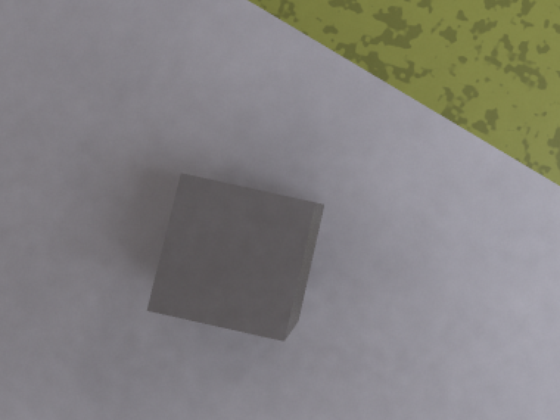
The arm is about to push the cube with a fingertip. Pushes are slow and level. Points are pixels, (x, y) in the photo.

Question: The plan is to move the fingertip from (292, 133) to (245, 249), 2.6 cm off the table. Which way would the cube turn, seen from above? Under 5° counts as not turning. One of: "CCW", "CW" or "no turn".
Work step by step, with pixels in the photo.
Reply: In the photo, it goes mostly down.
The center of mass is at (244, 252).
The push's line passes through the center of mass.
Pushing down, through the center of mass, slides it with almost no turn.
Answer: no turn
